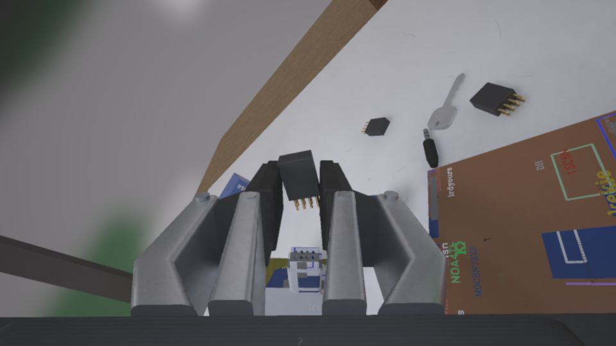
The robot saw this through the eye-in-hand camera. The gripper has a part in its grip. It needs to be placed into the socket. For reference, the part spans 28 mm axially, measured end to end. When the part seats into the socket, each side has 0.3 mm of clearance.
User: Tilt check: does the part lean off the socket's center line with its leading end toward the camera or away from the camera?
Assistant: toward
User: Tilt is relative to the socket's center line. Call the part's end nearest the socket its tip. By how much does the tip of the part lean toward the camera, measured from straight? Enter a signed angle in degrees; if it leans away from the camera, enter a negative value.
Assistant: 14°
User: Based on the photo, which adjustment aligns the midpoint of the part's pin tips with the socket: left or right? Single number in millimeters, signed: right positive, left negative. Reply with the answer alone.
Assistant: -3
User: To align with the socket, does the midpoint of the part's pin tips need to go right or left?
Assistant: left
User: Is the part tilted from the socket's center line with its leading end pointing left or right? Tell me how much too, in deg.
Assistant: right, 12°
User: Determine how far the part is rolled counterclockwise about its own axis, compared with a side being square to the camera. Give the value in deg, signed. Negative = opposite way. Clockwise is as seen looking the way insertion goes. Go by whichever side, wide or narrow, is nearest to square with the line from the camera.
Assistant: -11
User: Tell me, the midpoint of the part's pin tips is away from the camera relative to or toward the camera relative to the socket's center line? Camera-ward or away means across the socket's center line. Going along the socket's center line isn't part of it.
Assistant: away
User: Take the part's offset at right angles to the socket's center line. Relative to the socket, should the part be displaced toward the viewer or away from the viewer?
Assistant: Toward the viewer
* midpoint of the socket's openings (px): (304, 254)
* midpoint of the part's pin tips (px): (308, 205)
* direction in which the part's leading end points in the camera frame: [0.22, 0.84, 0.49]
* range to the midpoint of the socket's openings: 16.1 cm
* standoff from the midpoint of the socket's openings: 40 mm
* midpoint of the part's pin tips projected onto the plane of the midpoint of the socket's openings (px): (308, 247)
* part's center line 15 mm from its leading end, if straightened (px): (308, 185)
